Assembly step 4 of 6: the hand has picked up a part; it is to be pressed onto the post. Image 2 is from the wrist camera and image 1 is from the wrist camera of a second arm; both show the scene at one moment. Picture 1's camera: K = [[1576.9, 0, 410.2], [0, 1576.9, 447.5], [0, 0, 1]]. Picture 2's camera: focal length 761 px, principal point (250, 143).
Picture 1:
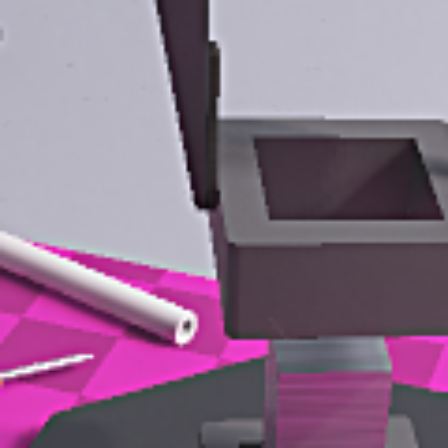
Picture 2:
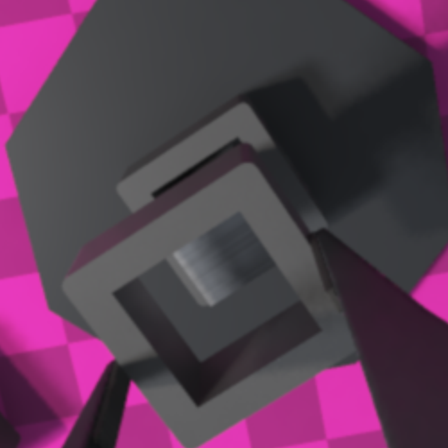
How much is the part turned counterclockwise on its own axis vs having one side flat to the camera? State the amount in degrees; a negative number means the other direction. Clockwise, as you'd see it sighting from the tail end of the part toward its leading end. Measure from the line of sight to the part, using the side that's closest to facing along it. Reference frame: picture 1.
10
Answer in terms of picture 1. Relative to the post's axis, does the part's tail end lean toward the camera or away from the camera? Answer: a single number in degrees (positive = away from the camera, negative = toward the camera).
0
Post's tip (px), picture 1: (329, 339)
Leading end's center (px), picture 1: (339, 269)
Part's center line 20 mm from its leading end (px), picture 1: (345, 180)
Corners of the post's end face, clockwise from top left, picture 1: (267, 310), (375, 308), (392, 370), (279, 373)
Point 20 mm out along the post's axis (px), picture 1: (334, 256)
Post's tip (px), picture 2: (222, 249)
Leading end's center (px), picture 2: (218, 275)
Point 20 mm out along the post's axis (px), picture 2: (222, 278)
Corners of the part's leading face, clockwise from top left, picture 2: (76, 249), (247, 138), (357, 301), (192, 403)
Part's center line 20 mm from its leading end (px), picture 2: (218, 310)
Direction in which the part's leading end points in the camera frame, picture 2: [-0.03, -0.21, 0.98]
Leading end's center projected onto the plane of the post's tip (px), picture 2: (219, 251)
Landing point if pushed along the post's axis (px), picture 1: (333, 339)
